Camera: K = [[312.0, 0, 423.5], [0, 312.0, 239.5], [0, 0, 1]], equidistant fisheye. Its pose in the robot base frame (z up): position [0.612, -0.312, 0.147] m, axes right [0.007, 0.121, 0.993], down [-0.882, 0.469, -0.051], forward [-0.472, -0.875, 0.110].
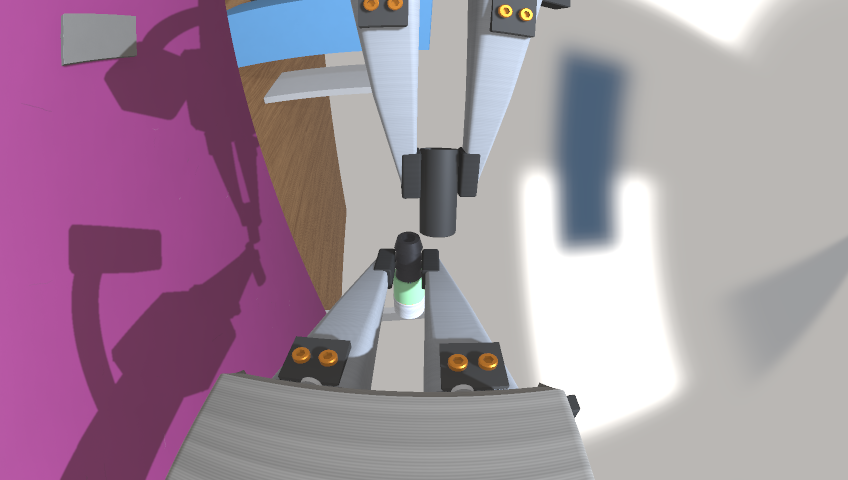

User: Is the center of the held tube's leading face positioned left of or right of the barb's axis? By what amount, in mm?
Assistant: Right, 13.4 mm
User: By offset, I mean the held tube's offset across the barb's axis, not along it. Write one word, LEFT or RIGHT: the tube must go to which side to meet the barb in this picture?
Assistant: LEFT
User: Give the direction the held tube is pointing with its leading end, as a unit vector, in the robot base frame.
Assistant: [-0.99, 0.14, -0.02]
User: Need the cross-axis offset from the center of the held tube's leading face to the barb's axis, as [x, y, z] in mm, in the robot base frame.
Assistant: [-0.1, 0.6, -13.6]
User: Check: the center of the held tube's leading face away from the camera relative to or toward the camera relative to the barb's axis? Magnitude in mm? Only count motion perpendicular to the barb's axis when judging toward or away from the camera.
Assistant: Away, 2.4 mm
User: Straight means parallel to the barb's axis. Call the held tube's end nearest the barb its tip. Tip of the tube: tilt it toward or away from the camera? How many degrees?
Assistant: Away, 14.8°
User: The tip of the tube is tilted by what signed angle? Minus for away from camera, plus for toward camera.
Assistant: +14.8°
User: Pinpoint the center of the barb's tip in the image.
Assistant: [408, 237]
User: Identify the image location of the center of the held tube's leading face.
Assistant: [437, 231]
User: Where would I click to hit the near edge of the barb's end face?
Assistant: [407, 244]
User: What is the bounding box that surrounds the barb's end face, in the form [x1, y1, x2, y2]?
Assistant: [397, 231, 419, 244]
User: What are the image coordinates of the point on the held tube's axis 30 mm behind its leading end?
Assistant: [438, 167]
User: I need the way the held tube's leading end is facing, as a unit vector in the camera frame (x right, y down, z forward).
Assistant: [-0.01, 0.94, 0.34]
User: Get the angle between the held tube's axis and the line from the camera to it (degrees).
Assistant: 71.5°
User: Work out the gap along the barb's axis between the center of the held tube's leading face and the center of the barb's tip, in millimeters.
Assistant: 2.2 mm
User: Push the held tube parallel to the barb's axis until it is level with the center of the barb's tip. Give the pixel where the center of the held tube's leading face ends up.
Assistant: [437, 235]
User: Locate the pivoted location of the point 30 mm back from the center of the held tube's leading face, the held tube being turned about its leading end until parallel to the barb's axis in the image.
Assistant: [440, 172]
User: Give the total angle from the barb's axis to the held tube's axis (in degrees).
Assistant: 14.8°
